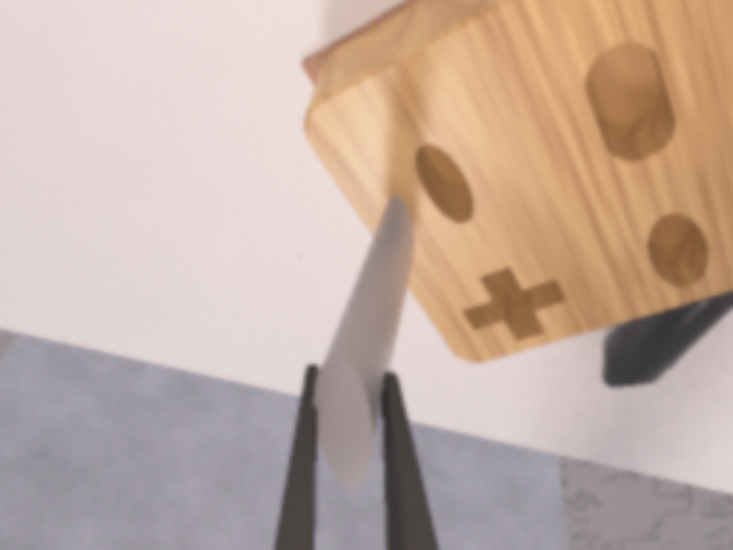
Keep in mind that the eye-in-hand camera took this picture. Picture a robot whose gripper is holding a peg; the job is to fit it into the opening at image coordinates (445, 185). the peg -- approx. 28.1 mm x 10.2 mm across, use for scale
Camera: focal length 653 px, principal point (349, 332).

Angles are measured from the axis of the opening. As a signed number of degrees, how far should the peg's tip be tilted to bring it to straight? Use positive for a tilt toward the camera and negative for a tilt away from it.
+18°
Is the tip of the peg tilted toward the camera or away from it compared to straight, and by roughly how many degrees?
Away from the camera, 18°
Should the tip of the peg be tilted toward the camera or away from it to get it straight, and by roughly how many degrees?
Toward the camera, 18°
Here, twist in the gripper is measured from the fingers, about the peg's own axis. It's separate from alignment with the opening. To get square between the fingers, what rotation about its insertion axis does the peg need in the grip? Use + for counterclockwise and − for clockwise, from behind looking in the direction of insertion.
-14°
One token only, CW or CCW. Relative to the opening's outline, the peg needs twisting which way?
CCW
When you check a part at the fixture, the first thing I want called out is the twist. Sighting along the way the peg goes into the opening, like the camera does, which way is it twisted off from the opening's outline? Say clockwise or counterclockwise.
clockwise
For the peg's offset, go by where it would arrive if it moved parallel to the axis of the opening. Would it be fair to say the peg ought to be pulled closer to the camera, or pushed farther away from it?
pulled
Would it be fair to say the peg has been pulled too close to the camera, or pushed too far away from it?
pushed
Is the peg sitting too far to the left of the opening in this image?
Yes
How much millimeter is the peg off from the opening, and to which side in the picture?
13 mm to the left
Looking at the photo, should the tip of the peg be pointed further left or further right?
It should be pointed further left.
